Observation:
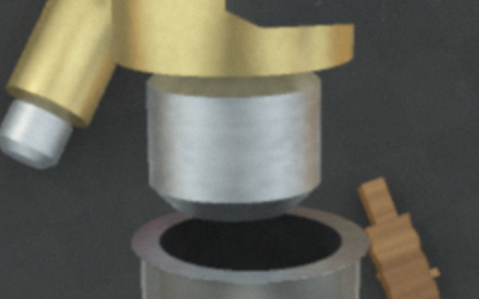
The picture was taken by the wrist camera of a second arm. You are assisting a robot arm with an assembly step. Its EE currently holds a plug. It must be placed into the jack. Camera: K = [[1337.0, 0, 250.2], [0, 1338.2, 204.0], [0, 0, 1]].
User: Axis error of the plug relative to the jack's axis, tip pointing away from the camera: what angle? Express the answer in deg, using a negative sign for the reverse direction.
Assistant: -2
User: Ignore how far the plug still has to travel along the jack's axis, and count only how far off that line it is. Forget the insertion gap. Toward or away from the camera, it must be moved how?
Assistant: Toward the camera
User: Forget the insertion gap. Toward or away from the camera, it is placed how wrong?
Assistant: Too far away from the camera
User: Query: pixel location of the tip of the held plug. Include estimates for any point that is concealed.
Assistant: [235, 204]
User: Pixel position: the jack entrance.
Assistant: [250, 239]
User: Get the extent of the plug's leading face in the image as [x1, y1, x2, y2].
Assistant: [176, 189, 294, 221]
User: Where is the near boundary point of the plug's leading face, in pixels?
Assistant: [234, 221]
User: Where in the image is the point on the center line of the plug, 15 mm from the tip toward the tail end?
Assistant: [233, 44]
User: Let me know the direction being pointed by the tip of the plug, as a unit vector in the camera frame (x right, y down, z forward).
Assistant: [0.01, 0.96, 0.27]
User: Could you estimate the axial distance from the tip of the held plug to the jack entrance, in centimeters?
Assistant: 0.16 cm
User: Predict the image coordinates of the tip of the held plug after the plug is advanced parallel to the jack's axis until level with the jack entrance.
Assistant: [235, 220]
